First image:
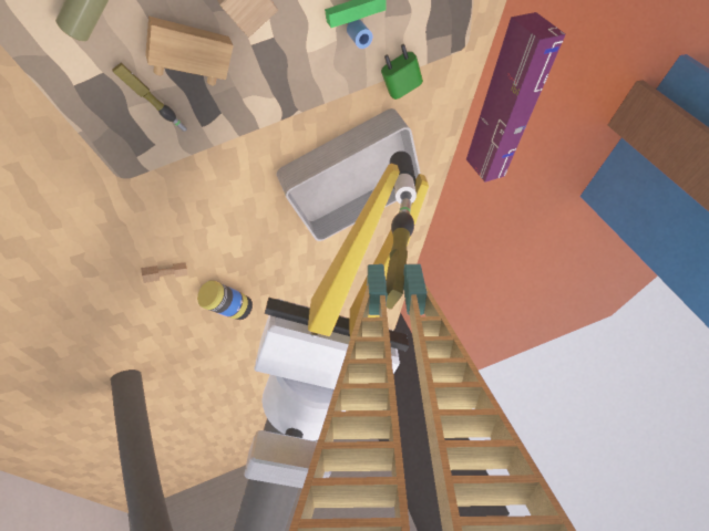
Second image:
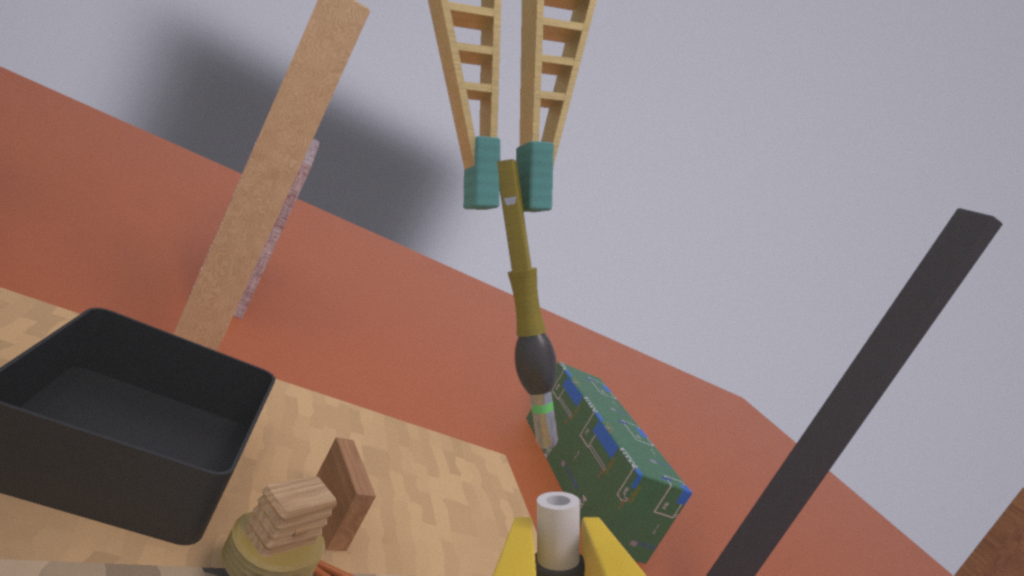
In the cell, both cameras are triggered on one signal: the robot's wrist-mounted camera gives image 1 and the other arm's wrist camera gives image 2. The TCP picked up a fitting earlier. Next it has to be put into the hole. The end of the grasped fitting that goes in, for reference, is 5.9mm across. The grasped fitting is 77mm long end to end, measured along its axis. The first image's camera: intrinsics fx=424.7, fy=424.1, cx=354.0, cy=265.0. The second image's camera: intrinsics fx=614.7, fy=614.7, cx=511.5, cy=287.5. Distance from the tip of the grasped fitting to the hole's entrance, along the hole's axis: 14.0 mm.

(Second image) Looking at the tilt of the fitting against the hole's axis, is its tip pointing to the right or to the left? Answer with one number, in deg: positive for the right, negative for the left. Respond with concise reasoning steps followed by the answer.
Tip at [548, 445]
50 mm back along its center line: [521, 265]
If it were straight, that would be at [547, 262]
The difference has a component of 25.9 px to the left
At about 3.76 px/mm, that's 25.9 / 3.76 = 6.9 mm
Its rear end leans asin(6.9 / 50) = 8° that way, so its tip points to the right
Answer: +8
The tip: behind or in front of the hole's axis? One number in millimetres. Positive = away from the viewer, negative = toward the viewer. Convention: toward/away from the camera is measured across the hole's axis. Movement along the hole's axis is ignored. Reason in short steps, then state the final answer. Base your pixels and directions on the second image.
The second image: tip at [548, 445], hole at [558, 500]
The first image: tip at [406, 202], hole at [405, 196]
Let g be the gap along the axis, d the offset away from the second image's camera, and s the offset to the right in the second image
s ≈ -2.7 mm
In the second image it looks 14.2 mm out along the axis: 0.92 g + 0.39 d = 14.2
In the first image it looks 3.2 mm out along the axis: 0.49 g - 0.71 d + 0.51 s = 3.2
Solving: g = 14.1 mm, d = 3.3 mm
Answer: +3.3
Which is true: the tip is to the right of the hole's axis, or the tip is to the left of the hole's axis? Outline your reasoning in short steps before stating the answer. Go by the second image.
Tip at [548, 445], hole at [558, 500]
Gap along the axis ≈ 14.0 mm
Pushed straight in, it lands at [548, 495]
Its miss has a component of 10.0 px to the left
Scale that way ≈ 3.68 px/mm
Offset = 10.0 / 3.68 = 2.7 mm
Answer: Left
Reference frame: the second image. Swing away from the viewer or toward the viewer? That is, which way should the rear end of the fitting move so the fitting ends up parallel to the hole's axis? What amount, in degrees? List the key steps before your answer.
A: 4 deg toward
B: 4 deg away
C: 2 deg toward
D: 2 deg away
If it were straight, the fitting would be seen about 71° from end-on
It's seen about 69° from end-on
Its rear end leans 71 - 69 = 2° toward the viewer, so its tip points away from the viewer
Answer: D
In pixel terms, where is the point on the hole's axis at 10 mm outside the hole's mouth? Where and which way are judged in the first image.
[407, 205]
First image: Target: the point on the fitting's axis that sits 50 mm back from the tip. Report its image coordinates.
[398, 258]
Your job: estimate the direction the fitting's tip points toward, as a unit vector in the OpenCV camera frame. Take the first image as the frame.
[0.17, -0.60, 0.78]
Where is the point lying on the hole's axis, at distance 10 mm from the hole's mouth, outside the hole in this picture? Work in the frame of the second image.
[558, 464]
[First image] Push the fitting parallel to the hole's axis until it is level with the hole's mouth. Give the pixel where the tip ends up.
[404, 189]
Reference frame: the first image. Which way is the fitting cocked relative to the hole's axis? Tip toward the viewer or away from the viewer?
Away
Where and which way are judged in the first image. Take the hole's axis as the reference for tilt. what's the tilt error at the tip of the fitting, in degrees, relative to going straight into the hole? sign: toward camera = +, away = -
-2°
